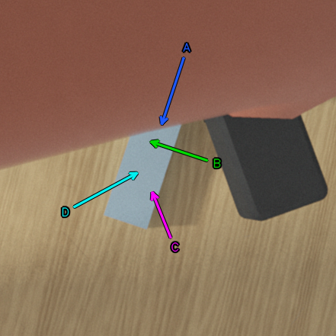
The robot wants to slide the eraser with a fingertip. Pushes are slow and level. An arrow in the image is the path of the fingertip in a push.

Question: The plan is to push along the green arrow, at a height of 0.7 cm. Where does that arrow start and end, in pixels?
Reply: From [206, 160] to [151, 141]

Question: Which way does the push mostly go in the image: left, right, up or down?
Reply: left

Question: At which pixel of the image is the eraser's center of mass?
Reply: [142, 169]

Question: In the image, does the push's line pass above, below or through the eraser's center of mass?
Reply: Above it

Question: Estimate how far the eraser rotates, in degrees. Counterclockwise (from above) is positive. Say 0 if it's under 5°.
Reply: 31
